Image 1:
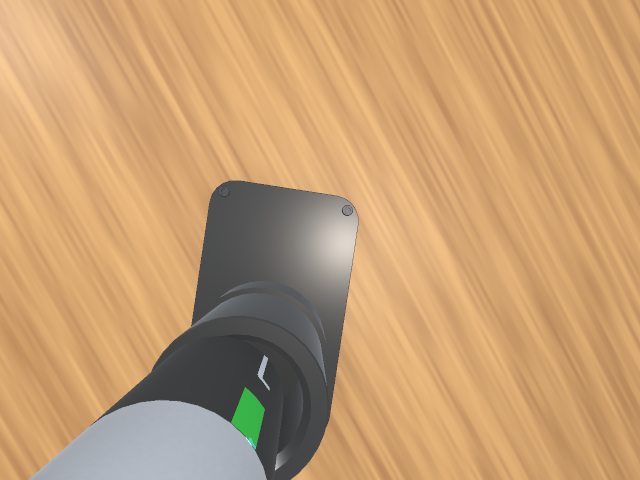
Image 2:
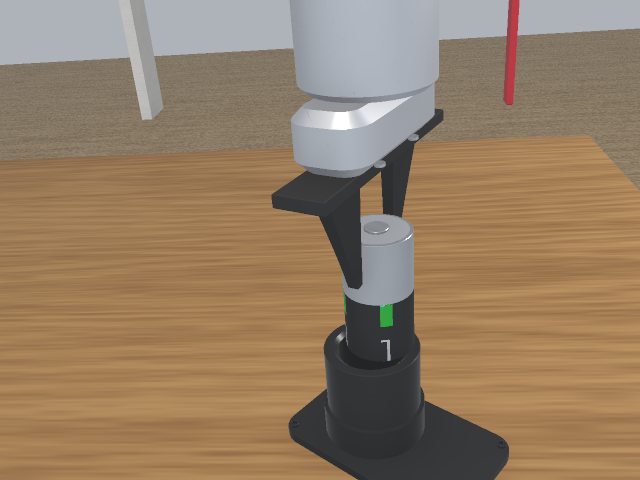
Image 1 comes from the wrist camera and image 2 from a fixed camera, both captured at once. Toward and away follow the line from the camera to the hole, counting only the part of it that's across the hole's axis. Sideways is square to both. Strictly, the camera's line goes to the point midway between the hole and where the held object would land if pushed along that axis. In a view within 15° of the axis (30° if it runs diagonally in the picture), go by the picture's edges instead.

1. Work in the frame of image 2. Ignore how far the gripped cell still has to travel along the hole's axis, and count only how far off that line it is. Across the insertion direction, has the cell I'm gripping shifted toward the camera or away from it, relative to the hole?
It has shifted away from the camera.
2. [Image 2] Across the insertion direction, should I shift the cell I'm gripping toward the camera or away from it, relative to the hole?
I should shift it toward the camera.
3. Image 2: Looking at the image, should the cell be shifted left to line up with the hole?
Yes
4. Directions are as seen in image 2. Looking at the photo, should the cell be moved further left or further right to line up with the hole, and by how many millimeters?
Further left, 4.2 mm
